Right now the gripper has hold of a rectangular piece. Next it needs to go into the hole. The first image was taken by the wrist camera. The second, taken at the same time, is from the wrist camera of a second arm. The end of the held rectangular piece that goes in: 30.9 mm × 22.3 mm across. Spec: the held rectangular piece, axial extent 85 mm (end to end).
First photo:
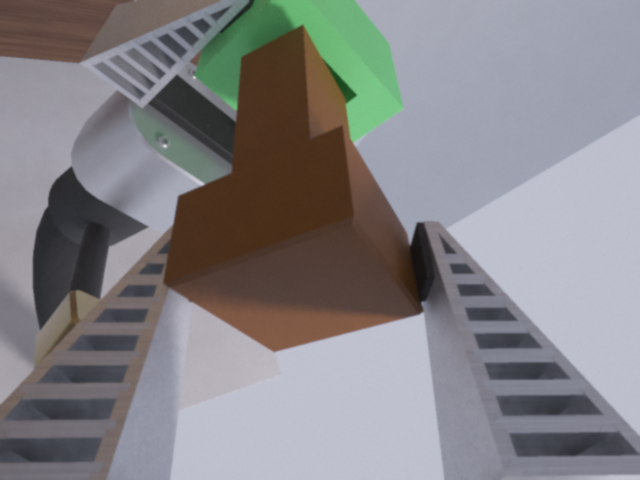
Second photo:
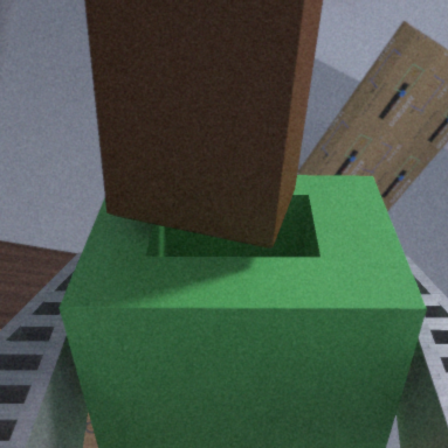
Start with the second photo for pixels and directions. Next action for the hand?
Tilt the rectangular piece's back end 4° to the left, pivoting on its leading end. Roll it 14° anticlockwise, as seen from its back end. Shift the rectangular piece 5.3 mm to the right and 1.6 mm toward the viewer. Then push it straight in.

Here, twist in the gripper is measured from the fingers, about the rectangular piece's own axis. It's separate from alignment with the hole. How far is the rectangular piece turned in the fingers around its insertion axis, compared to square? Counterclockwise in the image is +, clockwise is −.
28°

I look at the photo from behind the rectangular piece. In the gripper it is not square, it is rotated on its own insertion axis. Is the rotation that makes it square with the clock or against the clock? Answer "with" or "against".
with

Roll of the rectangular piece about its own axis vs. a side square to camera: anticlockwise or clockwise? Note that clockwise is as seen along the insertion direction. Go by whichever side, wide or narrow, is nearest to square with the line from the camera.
clockwise
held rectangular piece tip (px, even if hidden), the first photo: (295, 77)
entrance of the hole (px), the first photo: (303, 85)
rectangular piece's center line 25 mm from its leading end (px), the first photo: (297, 126)
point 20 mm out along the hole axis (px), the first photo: (303, 120)
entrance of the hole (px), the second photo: (234, 222)
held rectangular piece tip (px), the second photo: (206, 205)
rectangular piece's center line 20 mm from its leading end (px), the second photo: (210, 104)
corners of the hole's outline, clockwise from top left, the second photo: (161, 193), (308, 194), (320, 257), (145, 256)
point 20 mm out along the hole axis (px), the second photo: (233, 124)
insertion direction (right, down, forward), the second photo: [-0.02, 0.78, 0.62]
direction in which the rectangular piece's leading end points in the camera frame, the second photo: [-0.09, 0.78, 0.62]
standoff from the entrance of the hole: 3.1 mm
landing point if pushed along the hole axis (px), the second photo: (207, 218)
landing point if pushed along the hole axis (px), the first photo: (295, 72)
